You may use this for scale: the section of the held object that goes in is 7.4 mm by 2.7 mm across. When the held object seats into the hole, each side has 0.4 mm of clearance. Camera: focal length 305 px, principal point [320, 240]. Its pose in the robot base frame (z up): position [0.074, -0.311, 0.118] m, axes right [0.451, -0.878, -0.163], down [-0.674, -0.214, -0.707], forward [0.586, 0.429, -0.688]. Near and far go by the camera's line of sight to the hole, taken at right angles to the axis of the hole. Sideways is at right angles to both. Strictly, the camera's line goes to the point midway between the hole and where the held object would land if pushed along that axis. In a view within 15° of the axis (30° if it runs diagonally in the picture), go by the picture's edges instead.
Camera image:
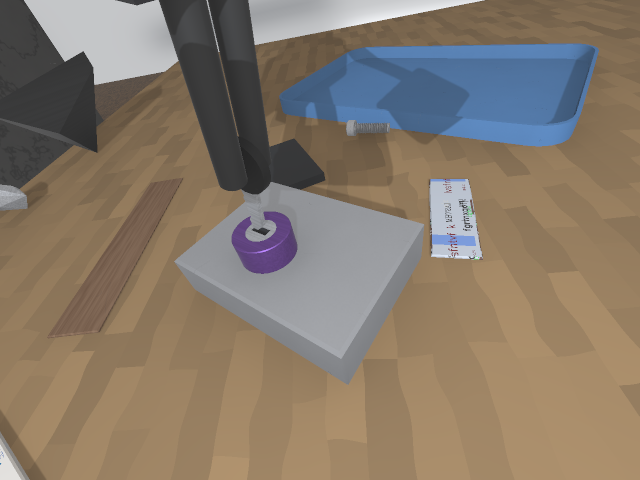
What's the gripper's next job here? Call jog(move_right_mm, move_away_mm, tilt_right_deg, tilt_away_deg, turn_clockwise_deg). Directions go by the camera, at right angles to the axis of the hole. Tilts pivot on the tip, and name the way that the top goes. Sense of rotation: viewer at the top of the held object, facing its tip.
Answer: jog(0.6, -2.4, -6, 10, 2)
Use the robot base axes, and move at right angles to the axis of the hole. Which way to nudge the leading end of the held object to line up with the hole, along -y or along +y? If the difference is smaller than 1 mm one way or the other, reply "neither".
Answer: -y
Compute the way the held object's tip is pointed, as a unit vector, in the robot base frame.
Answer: [0.02, 0.20, -0.98]
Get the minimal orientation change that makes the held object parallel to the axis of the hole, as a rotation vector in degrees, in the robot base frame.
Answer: [-11, 1, 0]
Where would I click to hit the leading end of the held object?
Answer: [257, 226]
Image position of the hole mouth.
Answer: [260, 230]
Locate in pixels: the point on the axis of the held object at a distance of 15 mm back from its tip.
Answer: [251, 201]
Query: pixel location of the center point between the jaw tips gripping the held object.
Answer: [246, 173]
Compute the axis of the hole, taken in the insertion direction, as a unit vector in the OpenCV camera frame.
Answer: [0.16, 0.71, 0.69]
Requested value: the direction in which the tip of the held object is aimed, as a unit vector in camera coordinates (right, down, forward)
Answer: [0.00, 0.63, 0.77]
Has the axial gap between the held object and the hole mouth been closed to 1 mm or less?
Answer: Yes
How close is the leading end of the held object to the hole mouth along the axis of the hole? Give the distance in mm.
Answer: 0 mm
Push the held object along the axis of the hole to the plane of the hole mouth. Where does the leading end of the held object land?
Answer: [258, 227]
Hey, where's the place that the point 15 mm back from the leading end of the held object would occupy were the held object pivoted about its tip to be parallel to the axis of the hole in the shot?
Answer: [246, 198]
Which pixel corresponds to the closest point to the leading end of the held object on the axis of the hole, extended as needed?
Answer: [260, 229]
